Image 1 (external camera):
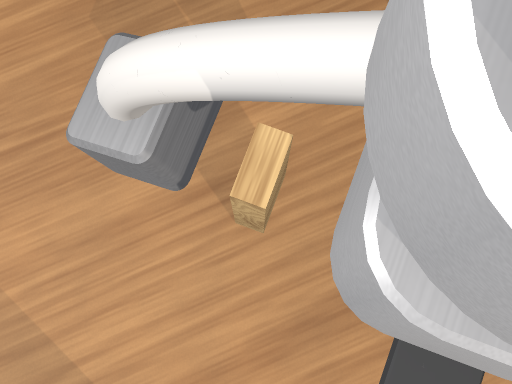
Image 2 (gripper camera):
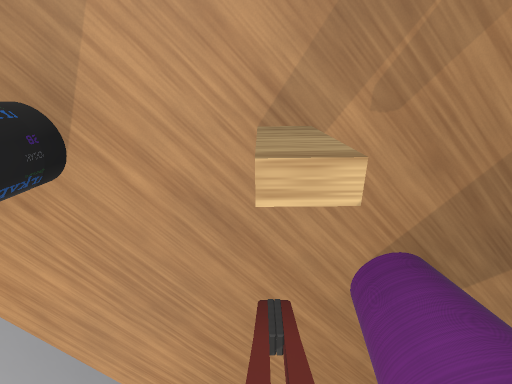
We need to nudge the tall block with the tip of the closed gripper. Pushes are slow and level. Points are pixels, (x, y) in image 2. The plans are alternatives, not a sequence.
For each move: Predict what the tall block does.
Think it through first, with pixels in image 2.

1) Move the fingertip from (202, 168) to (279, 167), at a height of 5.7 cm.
Center of mass: (292, 153)
The push is 5.7 cm up, and the edge of the base is 1.4 cm past the center of mass.
Tipping takes table friction over about 0.2, and most tables have more.
Answer: It starts to tip over.

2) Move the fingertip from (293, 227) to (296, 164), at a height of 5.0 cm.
Center of mass: (292, 153)
The push is 5.0 cm up, and the edge of the base is 0.7 cm past the center of mass.
Tipping takes table friction over about 0.1, and most tables have more.
Answer: It starts to tip over.
